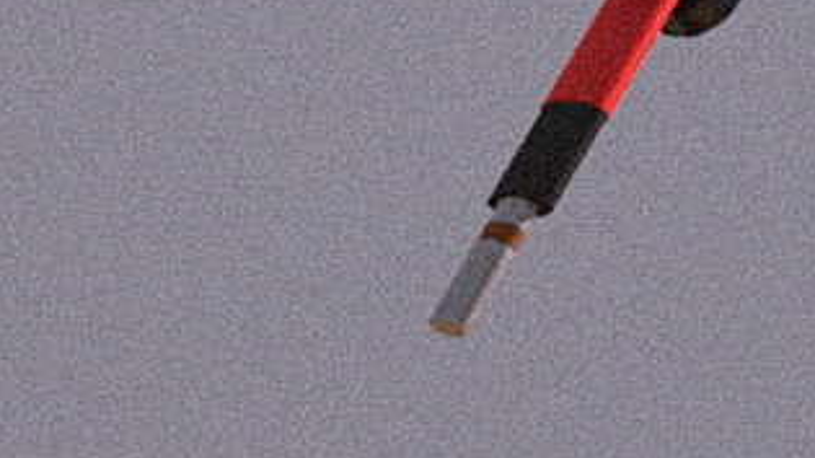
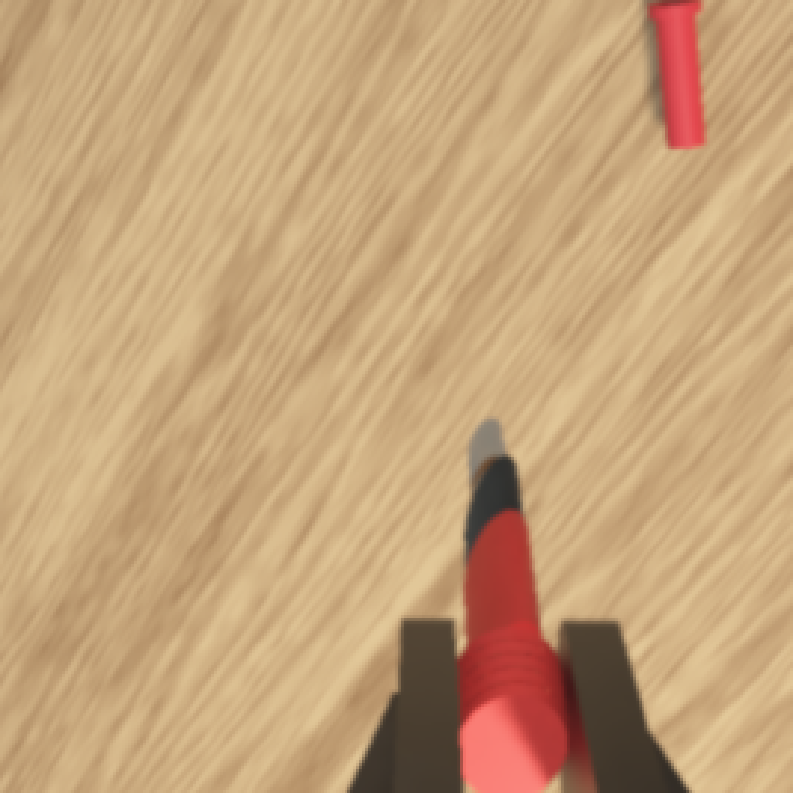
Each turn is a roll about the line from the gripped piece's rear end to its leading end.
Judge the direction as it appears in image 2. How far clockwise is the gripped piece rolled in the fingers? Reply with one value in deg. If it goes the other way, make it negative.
15

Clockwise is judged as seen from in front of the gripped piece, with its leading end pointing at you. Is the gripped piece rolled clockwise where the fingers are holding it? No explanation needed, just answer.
no

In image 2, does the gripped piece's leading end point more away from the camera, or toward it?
away

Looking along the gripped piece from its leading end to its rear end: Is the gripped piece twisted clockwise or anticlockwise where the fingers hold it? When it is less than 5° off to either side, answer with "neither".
anticlockwise

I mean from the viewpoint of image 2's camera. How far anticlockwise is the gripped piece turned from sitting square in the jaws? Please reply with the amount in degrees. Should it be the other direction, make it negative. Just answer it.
-15
